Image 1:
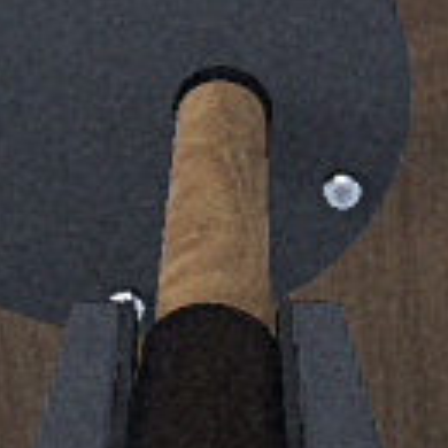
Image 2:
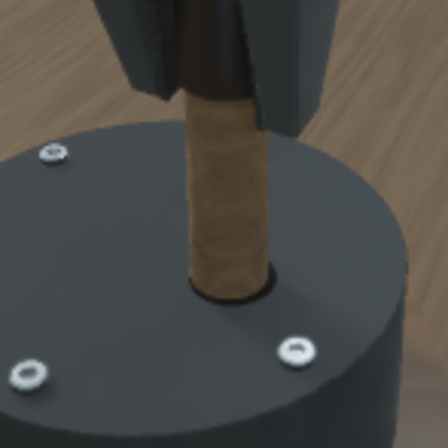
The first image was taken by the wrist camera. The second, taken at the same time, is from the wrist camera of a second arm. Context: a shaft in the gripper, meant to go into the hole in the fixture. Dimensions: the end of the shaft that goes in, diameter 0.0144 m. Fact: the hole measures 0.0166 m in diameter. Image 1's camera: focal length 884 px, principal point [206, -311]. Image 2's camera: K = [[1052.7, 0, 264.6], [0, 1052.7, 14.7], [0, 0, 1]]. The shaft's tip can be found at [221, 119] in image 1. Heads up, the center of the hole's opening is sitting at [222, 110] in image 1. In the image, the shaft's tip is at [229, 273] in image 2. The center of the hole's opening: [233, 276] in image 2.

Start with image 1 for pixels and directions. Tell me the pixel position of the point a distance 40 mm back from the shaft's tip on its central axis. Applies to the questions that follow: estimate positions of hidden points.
[211, 350]
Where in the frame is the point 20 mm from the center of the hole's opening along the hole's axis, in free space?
[219, 205]
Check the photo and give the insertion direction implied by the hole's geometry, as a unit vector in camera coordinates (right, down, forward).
[0.04, -0.22, 0.98]
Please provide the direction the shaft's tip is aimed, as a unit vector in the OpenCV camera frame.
[0.04, -0.21, 0.98]
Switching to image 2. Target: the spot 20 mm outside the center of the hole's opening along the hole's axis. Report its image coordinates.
[231, 187]
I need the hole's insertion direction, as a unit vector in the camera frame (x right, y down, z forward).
[0.00, 0.91, 0.41]
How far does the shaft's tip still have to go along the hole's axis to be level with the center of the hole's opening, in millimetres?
1 mm
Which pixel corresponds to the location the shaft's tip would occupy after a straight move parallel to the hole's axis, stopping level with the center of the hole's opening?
[229, 279]
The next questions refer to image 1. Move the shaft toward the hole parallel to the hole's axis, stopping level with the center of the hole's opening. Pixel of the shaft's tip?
[221, 114]
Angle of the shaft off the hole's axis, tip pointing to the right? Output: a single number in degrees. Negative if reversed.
0
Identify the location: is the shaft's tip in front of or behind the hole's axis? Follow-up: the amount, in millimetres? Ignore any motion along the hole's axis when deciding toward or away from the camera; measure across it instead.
behind, 1 mm
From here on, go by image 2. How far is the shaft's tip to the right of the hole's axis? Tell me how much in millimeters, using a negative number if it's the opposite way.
-1
